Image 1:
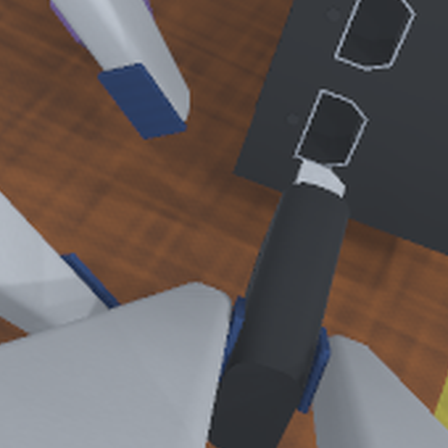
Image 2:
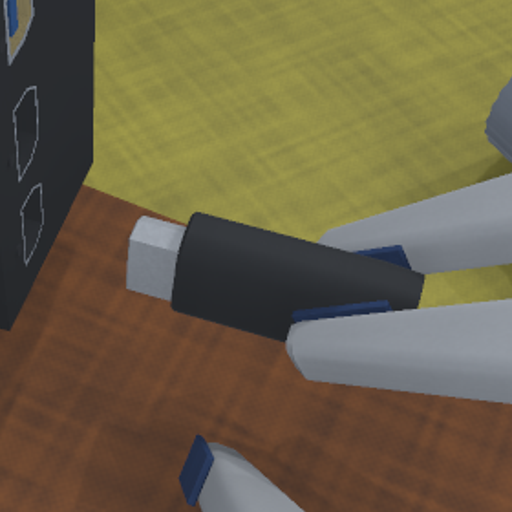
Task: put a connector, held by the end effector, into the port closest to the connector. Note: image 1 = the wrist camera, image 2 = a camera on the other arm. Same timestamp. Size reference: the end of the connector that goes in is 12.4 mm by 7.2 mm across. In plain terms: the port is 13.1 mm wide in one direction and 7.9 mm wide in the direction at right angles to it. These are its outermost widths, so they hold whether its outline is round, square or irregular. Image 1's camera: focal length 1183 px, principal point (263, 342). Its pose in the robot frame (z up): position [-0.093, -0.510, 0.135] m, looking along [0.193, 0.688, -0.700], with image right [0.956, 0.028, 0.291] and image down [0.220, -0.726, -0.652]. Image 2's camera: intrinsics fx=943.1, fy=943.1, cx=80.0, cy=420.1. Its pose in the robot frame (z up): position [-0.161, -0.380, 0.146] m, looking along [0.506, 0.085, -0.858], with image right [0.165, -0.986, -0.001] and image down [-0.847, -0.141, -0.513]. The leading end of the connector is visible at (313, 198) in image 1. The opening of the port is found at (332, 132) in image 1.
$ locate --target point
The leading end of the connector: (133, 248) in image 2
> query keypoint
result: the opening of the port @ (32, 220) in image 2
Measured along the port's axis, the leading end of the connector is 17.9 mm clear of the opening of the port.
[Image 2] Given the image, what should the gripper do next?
It's lined up and straight, so push it straight in.
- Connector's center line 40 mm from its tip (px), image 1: (259, 385)
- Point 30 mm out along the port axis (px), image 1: (299, 247)
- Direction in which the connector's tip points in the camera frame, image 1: [0.20, -0.68, 0.71]
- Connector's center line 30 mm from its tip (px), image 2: (312, 297)
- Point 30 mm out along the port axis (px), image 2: (204, 267)
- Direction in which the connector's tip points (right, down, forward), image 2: [-0.94, -0.29, 0.17]
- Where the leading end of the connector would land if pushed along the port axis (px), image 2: (32, 221)
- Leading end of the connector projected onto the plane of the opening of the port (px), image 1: (332, 133)
